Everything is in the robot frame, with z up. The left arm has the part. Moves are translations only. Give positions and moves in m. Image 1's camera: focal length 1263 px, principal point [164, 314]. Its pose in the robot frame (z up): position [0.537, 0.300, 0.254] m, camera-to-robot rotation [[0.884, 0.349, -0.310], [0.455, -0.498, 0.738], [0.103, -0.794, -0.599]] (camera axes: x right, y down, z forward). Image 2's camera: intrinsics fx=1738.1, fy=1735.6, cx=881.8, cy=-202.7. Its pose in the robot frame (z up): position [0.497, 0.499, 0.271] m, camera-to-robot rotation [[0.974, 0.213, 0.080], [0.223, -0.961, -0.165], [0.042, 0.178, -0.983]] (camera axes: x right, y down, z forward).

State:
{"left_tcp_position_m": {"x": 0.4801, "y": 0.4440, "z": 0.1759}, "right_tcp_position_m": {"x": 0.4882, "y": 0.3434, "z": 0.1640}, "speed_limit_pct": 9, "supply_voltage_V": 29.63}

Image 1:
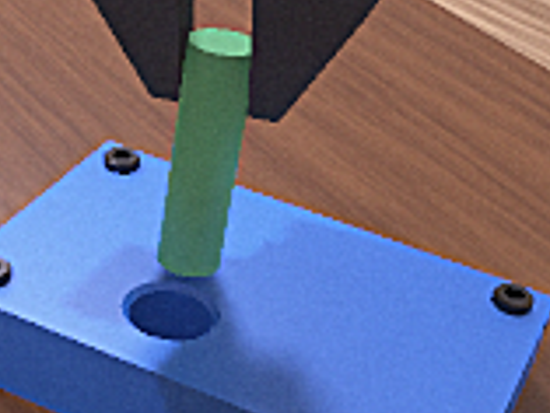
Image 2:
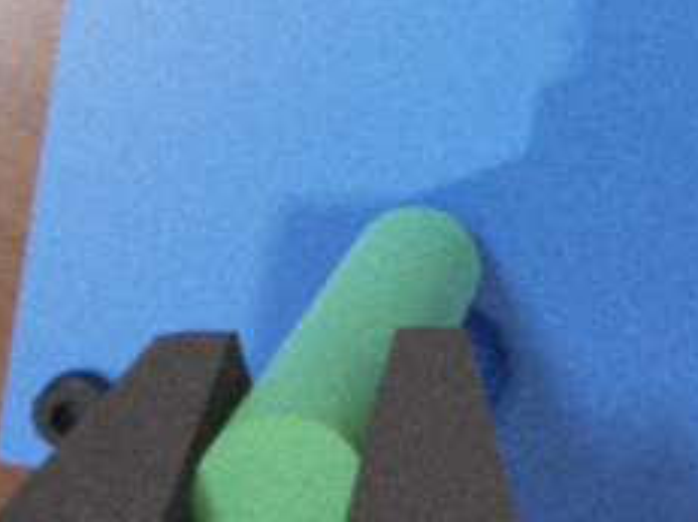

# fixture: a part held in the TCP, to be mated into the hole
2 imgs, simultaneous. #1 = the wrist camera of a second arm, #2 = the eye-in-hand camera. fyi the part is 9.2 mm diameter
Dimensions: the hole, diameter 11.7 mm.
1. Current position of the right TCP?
{"x": 0.4882, "y": 0.3434, "z": 0.1640}
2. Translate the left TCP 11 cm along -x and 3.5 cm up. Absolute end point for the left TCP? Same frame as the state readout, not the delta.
{"x": 0.3701, "y": 0.4440, "z": 0.2109}
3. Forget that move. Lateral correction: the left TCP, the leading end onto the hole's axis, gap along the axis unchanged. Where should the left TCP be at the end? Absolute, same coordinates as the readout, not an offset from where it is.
{"x": 0.4822, "y": 0.4348, "z": 0.1759}
